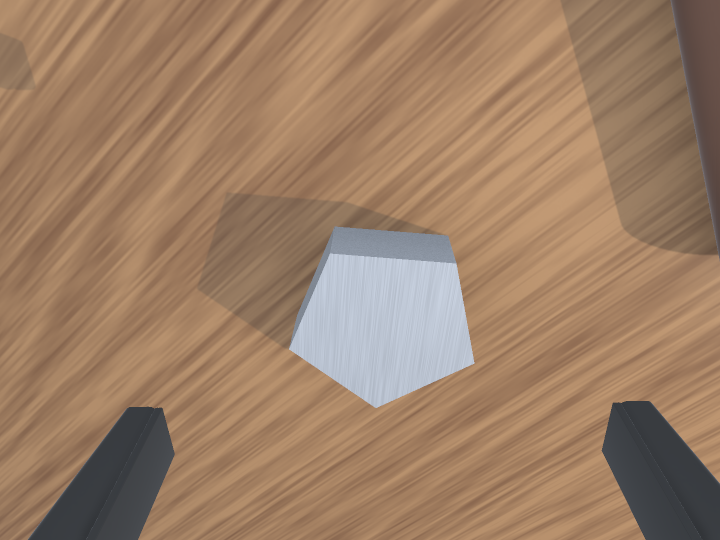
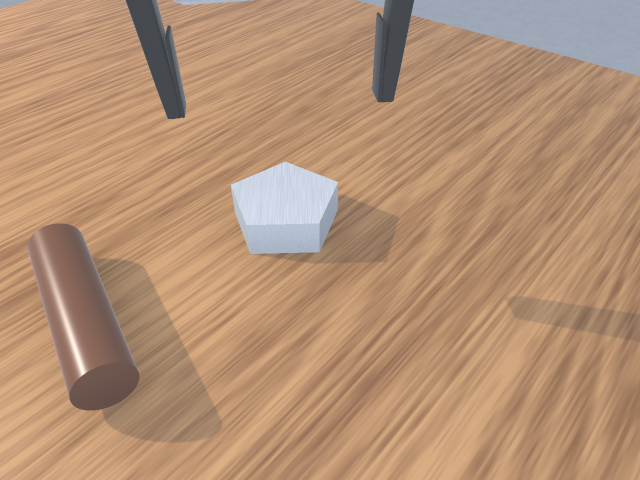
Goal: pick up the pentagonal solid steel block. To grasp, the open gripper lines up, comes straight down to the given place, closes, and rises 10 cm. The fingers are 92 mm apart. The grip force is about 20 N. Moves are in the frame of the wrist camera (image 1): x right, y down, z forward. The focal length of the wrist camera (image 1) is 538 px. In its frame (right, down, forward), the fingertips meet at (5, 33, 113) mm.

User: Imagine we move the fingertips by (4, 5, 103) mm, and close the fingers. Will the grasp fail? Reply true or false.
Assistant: true

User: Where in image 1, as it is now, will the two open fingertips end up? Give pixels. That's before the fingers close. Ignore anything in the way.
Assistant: (269, 366) and (498, 363)
